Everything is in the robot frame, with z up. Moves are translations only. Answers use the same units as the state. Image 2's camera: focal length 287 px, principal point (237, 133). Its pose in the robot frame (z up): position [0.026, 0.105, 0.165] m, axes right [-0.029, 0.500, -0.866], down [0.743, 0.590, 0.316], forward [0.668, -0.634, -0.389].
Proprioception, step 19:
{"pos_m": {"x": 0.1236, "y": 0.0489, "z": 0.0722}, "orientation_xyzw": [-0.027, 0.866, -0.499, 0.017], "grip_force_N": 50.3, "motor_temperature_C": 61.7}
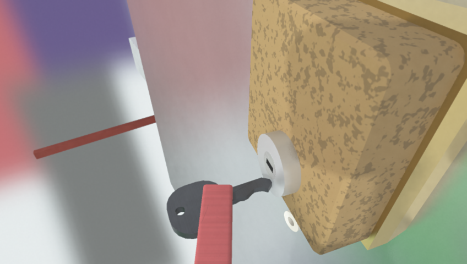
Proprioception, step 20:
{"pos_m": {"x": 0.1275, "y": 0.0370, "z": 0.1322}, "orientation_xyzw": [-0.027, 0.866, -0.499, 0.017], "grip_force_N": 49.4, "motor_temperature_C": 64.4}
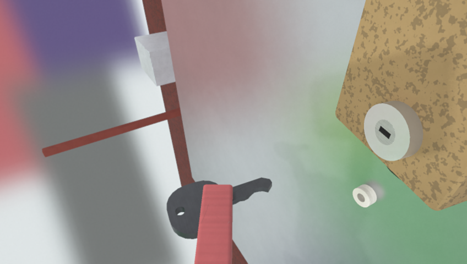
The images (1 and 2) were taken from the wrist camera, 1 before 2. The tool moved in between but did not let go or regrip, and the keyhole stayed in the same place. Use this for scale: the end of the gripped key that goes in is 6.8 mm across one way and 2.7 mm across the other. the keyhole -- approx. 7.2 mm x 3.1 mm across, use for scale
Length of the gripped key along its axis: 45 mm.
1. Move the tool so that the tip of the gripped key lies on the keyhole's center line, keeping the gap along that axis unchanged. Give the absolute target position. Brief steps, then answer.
Now at {"x": 0.1275, "y": 0.0370, "z": 0.1322}
Move by {"x": -0.0079, "y": -0.0054, "z": -0.0010}
x: 0.1275 - 0.0079 = 0.1196
y: 0.0370 - 0.0054 = 0.0316
z: 0.1322 - 0.0010 = 0.1312
Final answer: {"x": 0.1196, "y": 0.0316, "z": 0.1312}
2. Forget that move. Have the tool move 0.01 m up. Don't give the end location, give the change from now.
{"x": 0.0000, "y": 0.0000, "z": 0.0100}
